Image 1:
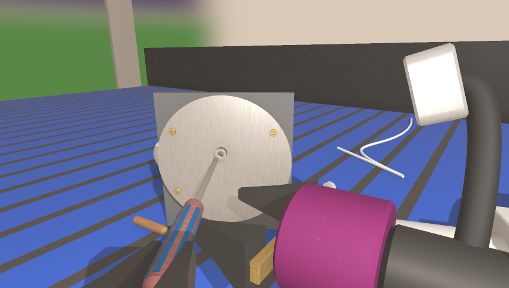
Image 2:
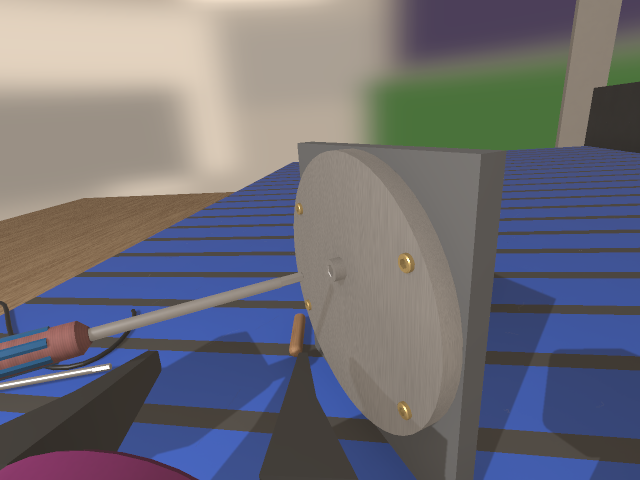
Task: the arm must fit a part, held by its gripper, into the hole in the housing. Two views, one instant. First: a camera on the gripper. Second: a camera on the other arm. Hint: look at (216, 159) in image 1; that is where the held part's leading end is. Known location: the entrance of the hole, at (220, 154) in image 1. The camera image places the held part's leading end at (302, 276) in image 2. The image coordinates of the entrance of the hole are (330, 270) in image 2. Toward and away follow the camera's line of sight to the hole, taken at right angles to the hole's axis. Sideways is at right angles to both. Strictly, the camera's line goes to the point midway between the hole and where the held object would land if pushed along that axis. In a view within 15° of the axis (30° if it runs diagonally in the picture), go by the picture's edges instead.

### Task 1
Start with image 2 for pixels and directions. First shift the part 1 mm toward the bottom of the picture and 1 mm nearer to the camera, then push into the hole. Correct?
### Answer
Yes. It's already straight, so go ahead.
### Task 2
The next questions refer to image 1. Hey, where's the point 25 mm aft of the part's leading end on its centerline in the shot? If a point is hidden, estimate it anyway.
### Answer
(210, 170)
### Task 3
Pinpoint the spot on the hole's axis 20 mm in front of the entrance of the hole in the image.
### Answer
(216, 162)
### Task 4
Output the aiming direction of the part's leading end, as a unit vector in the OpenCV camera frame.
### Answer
[0.04, -0.30, 0.95]
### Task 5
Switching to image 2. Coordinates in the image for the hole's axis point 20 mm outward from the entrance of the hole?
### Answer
(286, 282)
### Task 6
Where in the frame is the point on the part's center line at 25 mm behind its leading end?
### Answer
(243, 292)
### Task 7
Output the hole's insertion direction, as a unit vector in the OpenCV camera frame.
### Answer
[0.90, -0.20, 0.38]
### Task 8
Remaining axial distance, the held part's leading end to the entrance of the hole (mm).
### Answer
13 mm
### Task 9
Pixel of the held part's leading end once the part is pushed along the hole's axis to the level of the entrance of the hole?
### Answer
(328, 269)
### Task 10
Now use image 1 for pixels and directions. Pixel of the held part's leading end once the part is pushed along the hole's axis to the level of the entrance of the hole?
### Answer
(218, 154)
